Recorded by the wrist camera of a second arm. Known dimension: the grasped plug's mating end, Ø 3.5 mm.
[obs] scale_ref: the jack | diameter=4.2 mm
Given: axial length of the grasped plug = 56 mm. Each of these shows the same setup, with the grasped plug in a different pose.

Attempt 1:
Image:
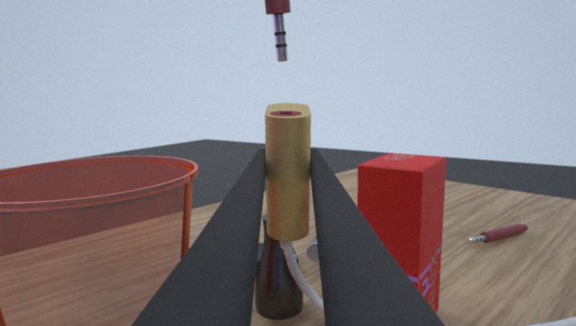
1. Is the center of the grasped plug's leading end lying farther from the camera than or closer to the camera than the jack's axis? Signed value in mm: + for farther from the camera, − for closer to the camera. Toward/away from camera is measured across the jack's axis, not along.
+2.8

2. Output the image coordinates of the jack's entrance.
[285, 113]

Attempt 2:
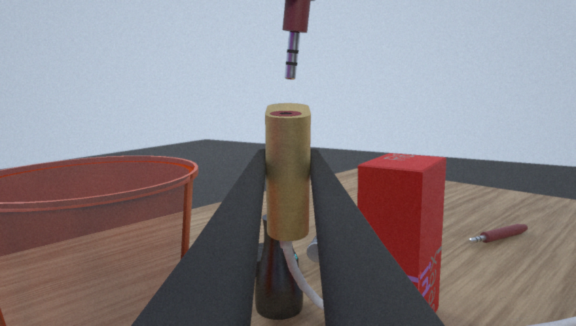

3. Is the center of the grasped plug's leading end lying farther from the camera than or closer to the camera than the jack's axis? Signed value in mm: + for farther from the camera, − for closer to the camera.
-0.8

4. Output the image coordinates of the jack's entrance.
[285, 113]

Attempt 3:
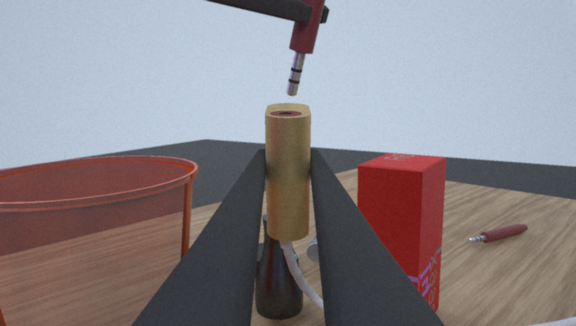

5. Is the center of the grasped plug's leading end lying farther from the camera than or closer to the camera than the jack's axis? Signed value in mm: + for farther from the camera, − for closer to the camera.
+2.8

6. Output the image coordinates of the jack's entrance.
[285, 113]

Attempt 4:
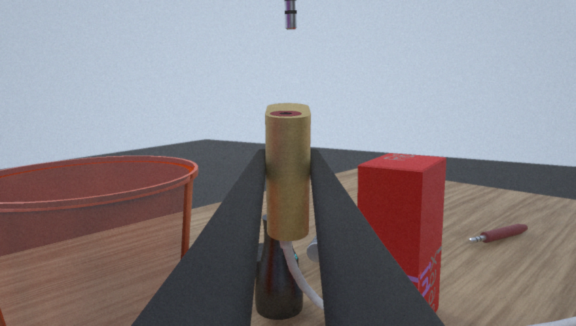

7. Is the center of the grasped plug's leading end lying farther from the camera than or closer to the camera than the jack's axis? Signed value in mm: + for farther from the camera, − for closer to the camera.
-1.3

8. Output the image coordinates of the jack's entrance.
[285, 113]
